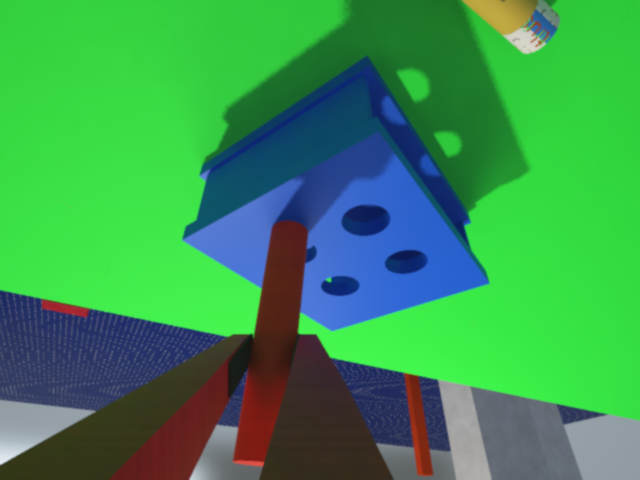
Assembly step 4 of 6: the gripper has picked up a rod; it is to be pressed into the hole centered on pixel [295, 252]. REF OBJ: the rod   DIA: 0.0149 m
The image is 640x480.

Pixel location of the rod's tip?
(289, 231)

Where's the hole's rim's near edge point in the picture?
(295, 238)

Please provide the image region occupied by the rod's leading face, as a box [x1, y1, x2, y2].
[271, 220, 308, 242]

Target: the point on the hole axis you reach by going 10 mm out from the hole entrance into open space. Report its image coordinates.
(294, 271)

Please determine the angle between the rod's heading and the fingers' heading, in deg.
56°

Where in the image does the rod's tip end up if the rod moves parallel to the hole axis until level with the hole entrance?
(289, 230)

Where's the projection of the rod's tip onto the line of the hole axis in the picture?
(295, 253)

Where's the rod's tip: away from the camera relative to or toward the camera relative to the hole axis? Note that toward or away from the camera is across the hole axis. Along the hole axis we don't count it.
toward

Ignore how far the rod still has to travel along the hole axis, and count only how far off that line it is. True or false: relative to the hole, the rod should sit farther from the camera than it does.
True

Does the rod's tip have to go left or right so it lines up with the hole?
right

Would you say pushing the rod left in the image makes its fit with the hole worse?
Yes

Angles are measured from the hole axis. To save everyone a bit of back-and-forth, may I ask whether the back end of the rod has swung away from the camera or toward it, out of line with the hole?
Away

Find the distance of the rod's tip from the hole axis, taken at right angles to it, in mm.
15.1 mm
